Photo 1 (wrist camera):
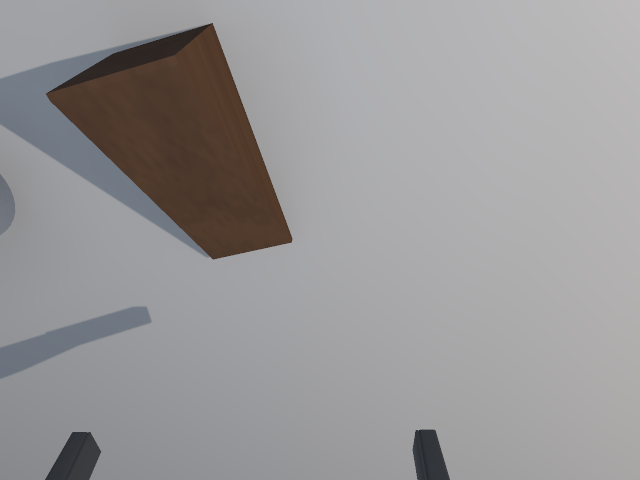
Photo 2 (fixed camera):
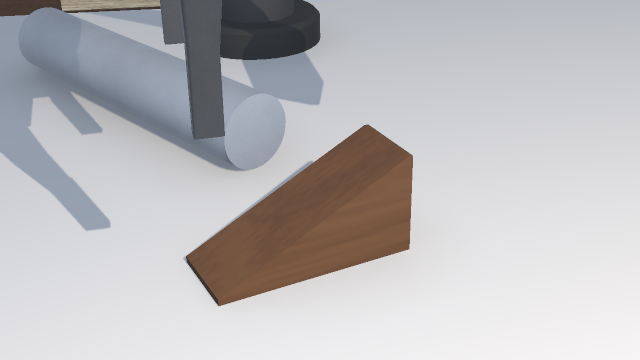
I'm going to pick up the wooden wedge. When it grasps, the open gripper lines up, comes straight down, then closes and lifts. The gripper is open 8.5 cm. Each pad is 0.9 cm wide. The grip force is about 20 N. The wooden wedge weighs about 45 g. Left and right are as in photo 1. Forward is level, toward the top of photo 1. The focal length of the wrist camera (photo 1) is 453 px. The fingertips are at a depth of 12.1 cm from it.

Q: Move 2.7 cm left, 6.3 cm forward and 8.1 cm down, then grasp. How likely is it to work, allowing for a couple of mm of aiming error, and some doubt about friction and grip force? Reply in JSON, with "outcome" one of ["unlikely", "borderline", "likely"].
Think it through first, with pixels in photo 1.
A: Open fingertips: [65, 110] and [316, 103]
Their height above the table: 0.9 cm
Way in: clear.
The fingers overlap it by 3.0 cm from their tips.
Width at the pads: 3.7 cm
Once gripped, the pads press on it about 10° from head-on.
Weight: about 45 g
Center of mass: [189, 142], 1.0 cm horizontally from the middle of where it's gripped
The pads can hold that.
Answer: {"outcome": "likely"}

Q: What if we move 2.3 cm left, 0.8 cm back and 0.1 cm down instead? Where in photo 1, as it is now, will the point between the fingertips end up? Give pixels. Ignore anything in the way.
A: [173, 453]

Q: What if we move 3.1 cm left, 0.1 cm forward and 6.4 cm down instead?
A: [194, 283]
